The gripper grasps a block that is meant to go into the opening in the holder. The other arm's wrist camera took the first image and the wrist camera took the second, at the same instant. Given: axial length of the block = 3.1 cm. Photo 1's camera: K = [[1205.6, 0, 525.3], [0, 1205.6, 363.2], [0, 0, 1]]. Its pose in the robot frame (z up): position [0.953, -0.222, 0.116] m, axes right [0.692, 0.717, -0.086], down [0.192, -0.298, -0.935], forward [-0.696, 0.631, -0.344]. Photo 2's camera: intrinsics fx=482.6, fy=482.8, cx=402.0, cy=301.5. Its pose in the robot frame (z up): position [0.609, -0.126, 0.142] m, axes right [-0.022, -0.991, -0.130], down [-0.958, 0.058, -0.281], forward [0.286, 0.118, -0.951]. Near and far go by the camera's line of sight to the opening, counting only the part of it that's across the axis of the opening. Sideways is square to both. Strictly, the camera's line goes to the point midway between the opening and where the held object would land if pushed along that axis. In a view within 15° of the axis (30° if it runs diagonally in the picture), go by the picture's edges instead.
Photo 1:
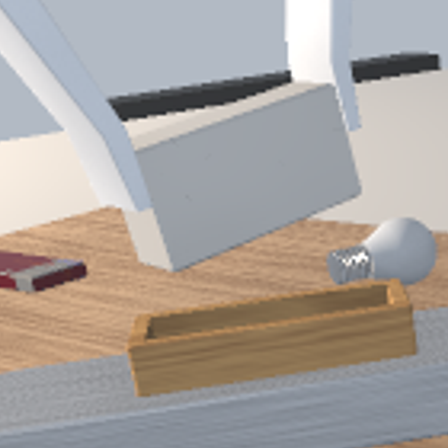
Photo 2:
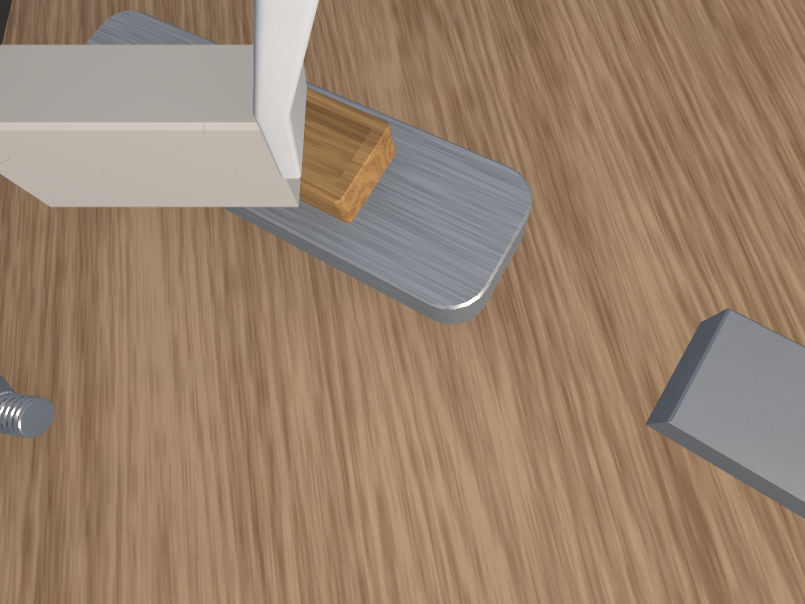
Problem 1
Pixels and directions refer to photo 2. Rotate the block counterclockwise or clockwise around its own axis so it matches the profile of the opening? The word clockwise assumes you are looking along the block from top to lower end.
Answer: clockwise
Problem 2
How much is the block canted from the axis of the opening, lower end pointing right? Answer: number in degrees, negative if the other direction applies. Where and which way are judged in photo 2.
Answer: -5
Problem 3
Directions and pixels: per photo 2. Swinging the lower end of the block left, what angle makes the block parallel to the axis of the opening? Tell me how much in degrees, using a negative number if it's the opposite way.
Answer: -5
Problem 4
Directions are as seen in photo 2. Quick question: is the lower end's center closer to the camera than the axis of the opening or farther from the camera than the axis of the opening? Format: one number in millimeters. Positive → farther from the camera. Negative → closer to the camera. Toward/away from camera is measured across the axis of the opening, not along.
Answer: -12
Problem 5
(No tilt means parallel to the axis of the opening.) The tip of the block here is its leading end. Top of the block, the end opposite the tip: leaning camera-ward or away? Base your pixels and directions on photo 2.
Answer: Camera-ward
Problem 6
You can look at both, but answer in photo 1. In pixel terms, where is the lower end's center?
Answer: [255, 229]
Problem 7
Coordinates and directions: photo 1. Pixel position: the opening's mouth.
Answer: [270, 310]
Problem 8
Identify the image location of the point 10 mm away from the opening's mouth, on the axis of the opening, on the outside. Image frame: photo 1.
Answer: [264, 271]
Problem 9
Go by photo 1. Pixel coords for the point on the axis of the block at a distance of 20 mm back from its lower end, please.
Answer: [233, 156]
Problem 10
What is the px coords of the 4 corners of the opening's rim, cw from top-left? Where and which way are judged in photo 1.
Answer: [150, 317], [386, 283], [394, 304], [144, 340]
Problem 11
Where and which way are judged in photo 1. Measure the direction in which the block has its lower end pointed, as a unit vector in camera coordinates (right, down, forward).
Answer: [0.19, 0.89, 0.41]
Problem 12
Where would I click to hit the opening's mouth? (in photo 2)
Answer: [266, 117]
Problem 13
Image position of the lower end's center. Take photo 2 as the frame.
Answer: [181, 173]
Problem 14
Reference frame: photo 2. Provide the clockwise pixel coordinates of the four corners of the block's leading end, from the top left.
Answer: [71, 144], [299, 144], [295, 205], [58, 205]
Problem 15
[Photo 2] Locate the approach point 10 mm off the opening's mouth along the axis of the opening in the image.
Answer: [251, 93]
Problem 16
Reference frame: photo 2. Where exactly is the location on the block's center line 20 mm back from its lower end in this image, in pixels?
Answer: [138, 122]
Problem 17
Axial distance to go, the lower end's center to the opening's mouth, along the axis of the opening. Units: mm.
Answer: 14 mm
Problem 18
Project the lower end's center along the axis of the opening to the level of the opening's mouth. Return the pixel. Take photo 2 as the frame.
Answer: [211, 202]
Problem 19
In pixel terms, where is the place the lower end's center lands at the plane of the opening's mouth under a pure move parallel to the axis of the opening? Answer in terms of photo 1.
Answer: [264, 281]
